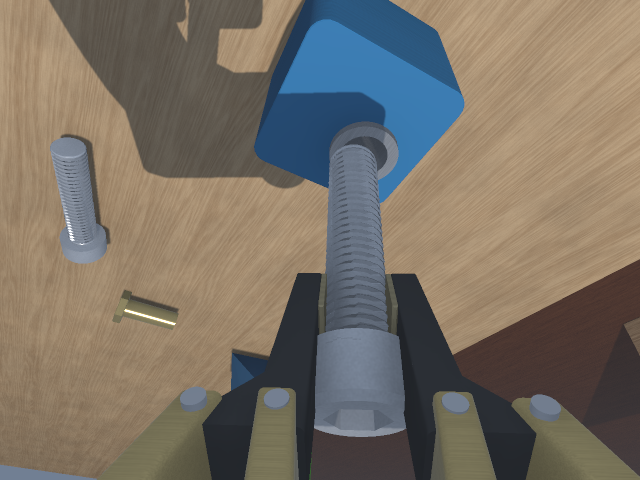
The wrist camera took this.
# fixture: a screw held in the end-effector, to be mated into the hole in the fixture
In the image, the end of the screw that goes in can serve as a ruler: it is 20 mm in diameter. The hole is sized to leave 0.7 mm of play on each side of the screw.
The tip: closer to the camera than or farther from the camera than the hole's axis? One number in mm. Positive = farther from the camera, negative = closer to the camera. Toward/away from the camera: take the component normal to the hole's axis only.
-5.4
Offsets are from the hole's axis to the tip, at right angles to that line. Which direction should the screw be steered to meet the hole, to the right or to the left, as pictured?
It should be steered to the right.
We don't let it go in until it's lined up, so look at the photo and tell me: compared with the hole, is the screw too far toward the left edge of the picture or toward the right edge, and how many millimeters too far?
Toward the left edge, 4.7 mm
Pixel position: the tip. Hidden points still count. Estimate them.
(353, 162)
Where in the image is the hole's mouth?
(363, 156)
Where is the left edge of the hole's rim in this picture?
(339, 158)
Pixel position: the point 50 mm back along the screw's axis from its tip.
(354, 253)
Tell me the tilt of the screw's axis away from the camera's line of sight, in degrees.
37°
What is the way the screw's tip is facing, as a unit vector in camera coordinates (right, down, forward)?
[0.04, -0.75, 0.66]
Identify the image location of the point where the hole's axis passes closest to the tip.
(364, 172)
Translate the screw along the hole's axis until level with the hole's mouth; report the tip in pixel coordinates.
(352, 147)
